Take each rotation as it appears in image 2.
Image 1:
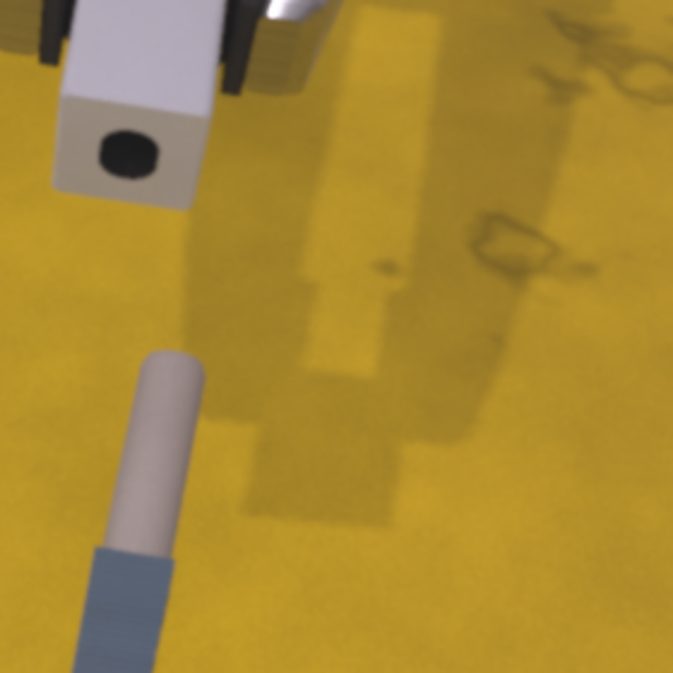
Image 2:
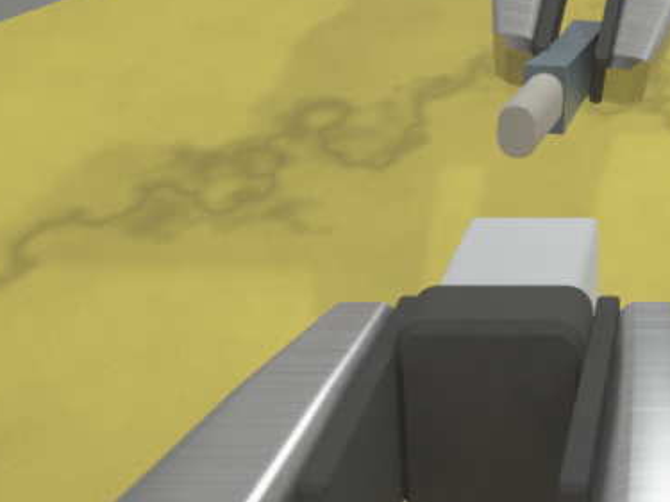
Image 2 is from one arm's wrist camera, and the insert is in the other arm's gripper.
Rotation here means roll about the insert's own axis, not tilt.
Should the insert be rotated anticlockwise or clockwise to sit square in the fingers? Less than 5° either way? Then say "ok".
Clockwise
